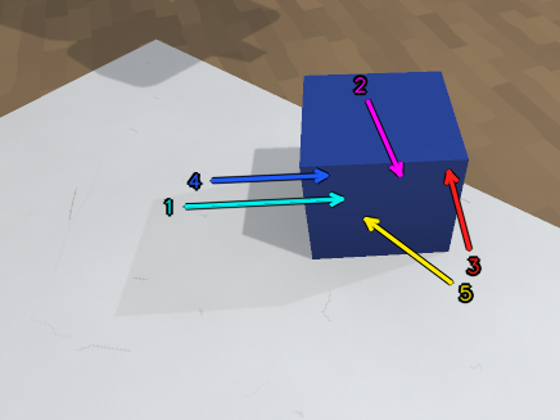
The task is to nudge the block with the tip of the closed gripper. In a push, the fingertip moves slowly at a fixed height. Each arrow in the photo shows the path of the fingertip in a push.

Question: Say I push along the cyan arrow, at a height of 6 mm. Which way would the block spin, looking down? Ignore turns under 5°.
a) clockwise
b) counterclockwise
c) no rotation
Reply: c
